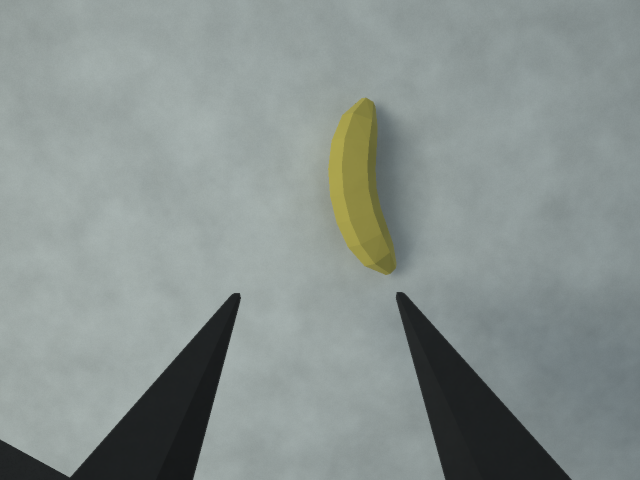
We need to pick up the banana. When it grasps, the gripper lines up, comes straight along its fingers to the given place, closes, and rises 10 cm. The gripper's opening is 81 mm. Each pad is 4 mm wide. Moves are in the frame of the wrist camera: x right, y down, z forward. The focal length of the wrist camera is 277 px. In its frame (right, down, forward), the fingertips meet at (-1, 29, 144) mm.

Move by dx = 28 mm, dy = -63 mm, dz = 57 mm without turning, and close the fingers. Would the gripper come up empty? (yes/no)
no

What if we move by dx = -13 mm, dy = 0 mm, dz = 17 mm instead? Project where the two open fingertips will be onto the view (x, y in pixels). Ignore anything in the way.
(226, 289) and (365, 288)

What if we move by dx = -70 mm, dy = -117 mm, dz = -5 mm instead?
(97, 64) and (259, 64)
